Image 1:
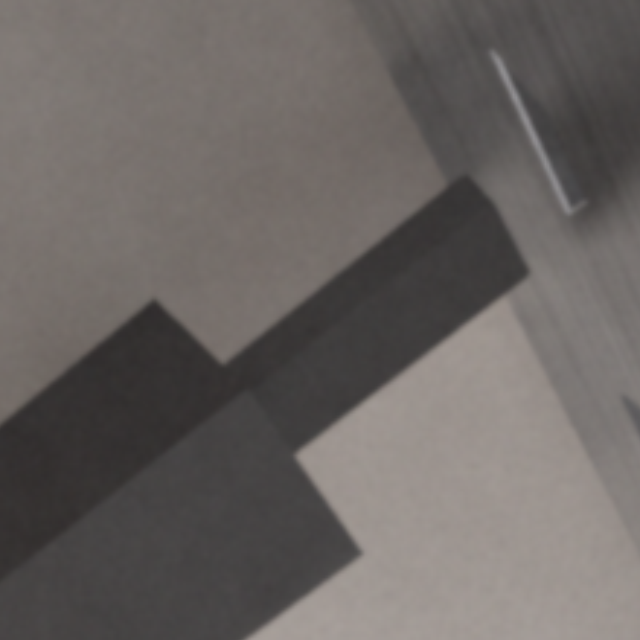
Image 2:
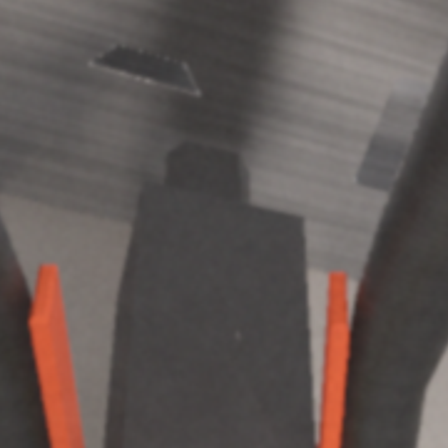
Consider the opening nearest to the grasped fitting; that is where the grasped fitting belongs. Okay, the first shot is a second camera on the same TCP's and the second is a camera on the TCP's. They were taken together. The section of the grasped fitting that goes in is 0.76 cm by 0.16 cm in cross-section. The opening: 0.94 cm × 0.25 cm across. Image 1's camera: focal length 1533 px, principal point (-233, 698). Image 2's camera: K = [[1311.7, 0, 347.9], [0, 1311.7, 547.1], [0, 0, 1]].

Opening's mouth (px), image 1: (547, 145)
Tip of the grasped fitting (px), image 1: (504, 232)
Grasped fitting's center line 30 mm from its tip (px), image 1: (24, 604)
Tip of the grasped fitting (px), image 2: (210, 154)
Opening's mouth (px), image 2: (147, 67)
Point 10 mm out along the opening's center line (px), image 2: (141, 137)
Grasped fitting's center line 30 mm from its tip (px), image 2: (205, 387)
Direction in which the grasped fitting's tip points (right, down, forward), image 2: [-0.05, -0.77, 0.64]
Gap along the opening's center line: 1.5 mm
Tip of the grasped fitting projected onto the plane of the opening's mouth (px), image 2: (211, 143)
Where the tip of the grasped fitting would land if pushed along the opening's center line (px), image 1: (532, 212)

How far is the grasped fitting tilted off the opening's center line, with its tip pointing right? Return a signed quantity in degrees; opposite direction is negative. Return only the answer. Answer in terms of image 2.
-0.6

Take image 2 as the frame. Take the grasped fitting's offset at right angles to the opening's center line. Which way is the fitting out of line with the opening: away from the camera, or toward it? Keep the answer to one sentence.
It is out of line away from the camera.

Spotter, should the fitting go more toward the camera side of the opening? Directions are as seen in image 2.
Yes

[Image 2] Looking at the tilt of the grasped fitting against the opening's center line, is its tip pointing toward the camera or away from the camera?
Away

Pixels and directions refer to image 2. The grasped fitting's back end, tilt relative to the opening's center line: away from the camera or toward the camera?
Toward

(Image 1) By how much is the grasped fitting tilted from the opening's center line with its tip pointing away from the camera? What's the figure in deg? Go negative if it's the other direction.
+1.4

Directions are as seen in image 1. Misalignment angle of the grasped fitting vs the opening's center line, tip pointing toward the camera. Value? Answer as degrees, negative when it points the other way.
-1.4
